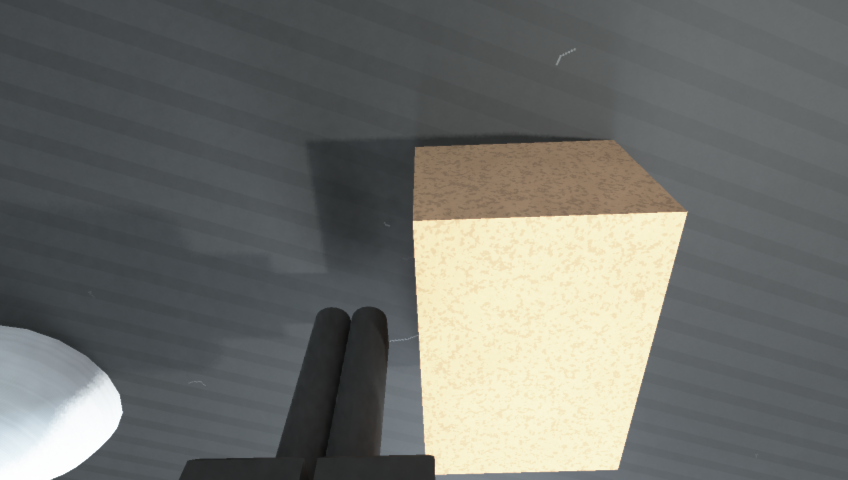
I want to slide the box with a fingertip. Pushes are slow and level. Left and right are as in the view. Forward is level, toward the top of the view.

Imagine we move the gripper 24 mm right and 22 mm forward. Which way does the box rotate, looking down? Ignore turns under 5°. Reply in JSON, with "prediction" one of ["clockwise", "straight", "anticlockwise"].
{"prediction": "clockwise"}
